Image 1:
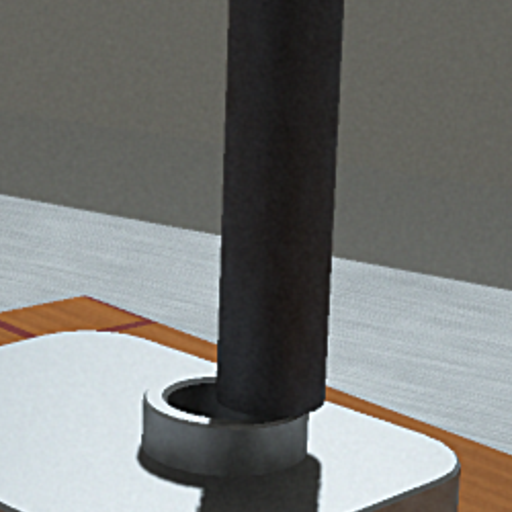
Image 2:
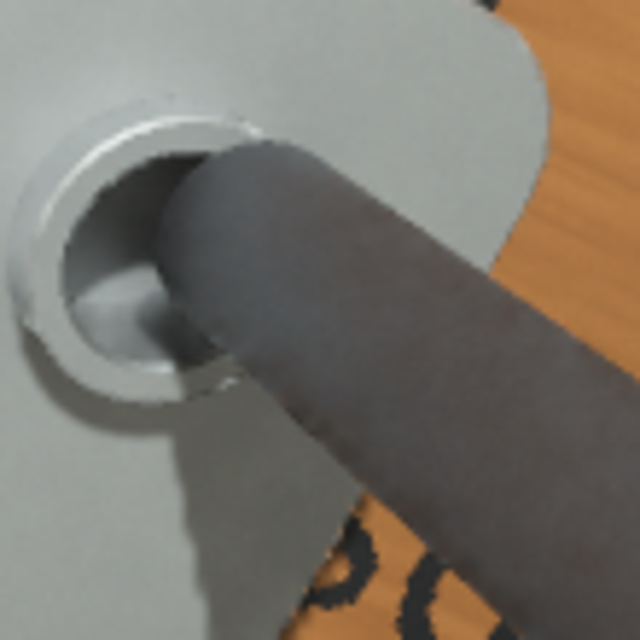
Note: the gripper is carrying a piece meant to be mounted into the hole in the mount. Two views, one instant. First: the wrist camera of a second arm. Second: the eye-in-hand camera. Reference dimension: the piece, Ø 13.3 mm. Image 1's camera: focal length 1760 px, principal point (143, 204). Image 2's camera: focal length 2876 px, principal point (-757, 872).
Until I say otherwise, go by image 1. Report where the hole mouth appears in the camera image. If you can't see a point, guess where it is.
(226, 397)
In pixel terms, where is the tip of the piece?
(270, 397)
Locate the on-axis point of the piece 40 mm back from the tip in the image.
(283, 72)
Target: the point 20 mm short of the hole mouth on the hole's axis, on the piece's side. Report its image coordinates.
(232, 238)
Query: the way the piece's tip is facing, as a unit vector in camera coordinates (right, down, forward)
[-0.02, 0.97, 0.24]
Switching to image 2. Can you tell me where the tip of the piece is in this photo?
(251, 237)
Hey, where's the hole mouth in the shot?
(174, 264)
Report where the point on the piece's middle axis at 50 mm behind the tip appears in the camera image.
(542, 475)
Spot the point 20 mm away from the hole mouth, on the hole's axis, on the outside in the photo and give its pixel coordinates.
(265, 344)
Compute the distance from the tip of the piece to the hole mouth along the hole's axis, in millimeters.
0 mm
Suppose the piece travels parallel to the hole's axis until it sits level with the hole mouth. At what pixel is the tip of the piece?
(250, 236)
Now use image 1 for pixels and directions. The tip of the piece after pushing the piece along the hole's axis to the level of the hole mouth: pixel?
(270, 399)
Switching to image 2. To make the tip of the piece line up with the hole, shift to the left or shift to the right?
left
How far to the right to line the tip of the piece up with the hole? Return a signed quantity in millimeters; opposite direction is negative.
-5
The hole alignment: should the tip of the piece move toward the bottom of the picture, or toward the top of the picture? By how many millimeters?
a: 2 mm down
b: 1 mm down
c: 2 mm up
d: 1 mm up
a
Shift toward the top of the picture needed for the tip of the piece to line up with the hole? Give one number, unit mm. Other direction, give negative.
-2
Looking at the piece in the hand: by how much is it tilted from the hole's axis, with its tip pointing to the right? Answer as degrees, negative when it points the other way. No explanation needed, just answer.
0
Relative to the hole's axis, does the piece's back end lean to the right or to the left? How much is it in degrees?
0 deg
